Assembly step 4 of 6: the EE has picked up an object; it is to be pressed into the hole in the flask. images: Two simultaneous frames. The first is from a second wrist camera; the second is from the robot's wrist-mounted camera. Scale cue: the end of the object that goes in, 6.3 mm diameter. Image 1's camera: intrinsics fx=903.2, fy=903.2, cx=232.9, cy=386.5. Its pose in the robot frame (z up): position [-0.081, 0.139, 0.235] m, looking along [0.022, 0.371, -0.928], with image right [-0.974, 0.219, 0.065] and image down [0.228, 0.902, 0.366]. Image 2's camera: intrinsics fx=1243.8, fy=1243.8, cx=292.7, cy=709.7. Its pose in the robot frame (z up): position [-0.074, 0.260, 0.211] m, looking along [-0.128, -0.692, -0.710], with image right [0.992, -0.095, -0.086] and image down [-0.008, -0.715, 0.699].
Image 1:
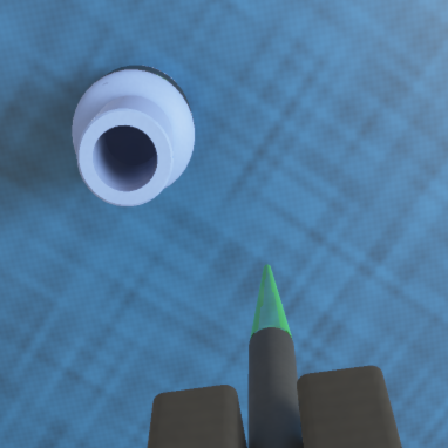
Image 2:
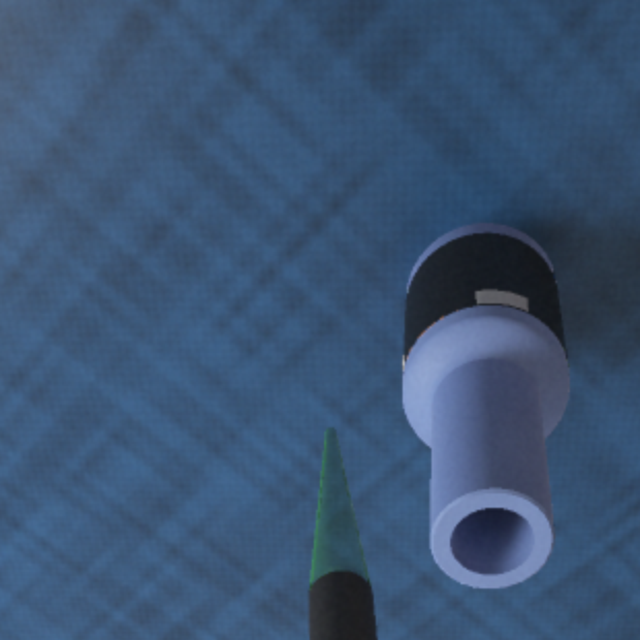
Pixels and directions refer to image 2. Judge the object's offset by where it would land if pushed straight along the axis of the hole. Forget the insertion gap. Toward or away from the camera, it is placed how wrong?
Too much toward the camera

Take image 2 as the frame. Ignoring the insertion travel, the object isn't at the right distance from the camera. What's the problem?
It's too close to the camera.

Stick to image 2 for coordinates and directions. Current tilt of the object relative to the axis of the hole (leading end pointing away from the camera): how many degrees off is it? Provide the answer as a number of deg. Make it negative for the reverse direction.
4

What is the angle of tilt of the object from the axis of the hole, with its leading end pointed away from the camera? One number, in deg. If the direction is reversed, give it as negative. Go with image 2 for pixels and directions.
4

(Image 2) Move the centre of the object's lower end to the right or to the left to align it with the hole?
right

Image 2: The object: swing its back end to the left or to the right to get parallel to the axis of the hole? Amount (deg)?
left, 5°

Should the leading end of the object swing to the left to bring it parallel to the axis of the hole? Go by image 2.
no
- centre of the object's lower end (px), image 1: (267, 267)
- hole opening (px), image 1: (125, 158)
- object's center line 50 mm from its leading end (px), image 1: (273, 397)
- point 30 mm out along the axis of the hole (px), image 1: (115, 186)
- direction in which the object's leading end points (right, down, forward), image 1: [0.02, -0.45, 0.90]
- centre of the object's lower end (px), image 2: (330, 432)
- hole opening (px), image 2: (492, 542)
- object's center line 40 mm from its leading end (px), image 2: (342, 629)
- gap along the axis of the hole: 8 mm
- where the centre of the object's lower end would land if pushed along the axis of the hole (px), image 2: (334, 398)
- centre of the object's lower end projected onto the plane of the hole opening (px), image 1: (262, 257)

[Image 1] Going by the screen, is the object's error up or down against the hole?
The error is down on the screen.

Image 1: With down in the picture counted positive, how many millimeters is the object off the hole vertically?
18 mm
